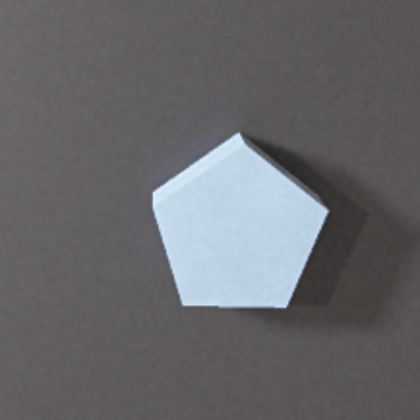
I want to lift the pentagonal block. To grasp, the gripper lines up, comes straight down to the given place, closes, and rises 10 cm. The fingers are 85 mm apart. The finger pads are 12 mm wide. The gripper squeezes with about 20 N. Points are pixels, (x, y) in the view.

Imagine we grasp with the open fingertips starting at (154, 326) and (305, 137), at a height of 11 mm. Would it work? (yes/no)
yes
